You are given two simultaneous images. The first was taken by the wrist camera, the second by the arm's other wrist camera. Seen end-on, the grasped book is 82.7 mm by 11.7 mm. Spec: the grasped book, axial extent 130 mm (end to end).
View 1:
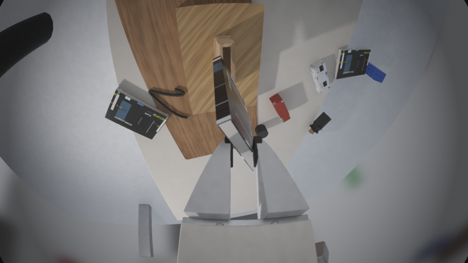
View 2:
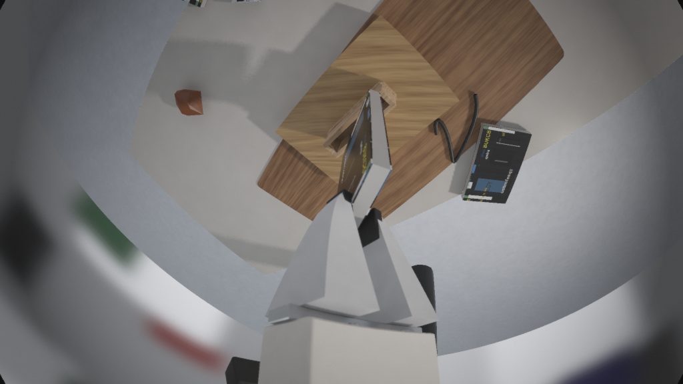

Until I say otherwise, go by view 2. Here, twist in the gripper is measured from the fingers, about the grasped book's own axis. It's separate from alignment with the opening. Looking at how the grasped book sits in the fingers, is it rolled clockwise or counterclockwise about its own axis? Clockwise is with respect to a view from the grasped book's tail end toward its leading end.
counterclockwise

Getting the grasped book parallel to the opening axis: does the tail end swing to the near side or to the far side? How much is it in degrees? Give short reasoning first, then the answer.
Leading end at (360, 126)
50 mm back along its center line: (358, 150)
If it were straight, that would be at (354, 147)
The difference has a component of 1.8 px to the far side
At about 1.02 px/mm, that's 1.8 / 1.02 = 1.8 mm
Its tail end leans asin(1.8 / 50) = 2° that way, so its leading end points to the near side
=> near side, 2 degrees

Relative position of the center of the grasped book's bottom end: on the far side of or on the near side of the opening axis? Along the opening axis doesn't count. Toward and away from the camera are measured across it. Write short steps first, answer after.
View 2: leading end at (360, 126), opening at (357, 126)
View 1: leading end at (229, 79), opening at (227, 73)
Let g be the gap along the axis, d the offset away from view 2's camera, and s the offset to the right in view 2
s ≈ 2.9 mm
In view 2 it looks -0.9 mm out along the axis: 0.39 g + 0.92 d - 0.01 s = -0.9
In view 1 it looks 10.1 mm out along the axis: 0.46 g - 0.88 d + 0.13 s = 10.1
Solving: g = 10.7 mm, d = -5.5 mm
=> near side

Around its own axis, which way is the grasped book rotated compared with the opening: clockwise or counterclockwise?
counterclockwise
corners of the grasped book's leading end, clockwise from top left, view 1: (212, 58), (220, 55), (243, 98), (236, 101)
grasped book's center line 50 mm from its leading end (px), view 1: (233, 99)
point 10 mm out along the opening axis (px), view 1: (229, 76)
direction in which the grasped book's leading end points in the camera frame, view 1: [-0.12, -0.72, 0.68]
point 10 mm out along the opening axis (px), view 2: (356, 129)
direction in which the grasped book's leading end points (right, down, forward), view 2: [0.09, -0.66, 0.75]
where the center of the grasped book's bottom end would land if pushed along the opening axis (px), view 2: (361, 122)
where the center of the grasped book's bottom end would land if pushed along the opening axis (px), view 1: (228, 76)

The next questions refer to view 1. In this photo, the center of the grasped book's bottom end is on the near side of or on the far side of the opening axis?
far side

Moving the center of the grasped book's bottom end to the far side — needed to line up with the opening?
no
